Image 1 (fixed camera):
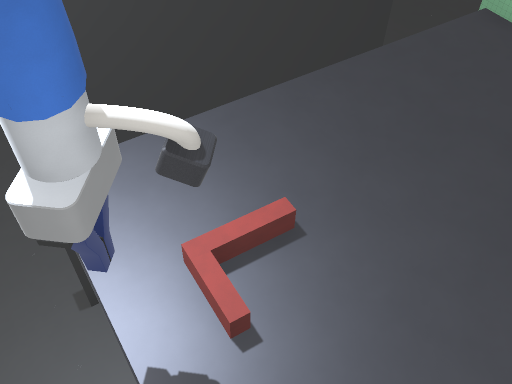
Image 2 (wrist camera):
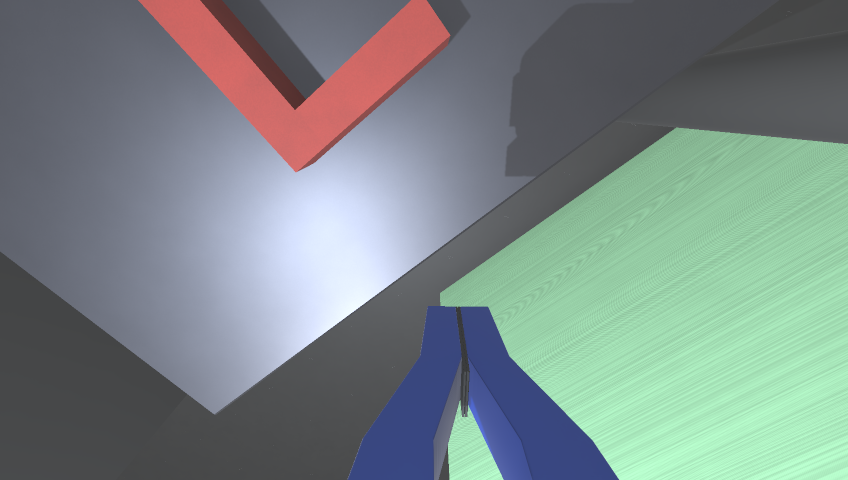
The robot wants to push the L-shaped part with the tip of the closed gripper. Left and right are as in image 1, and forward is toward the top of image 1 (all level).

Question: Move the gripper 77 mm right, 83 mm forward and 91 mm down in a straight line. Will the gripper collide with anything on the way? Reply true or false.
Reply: true
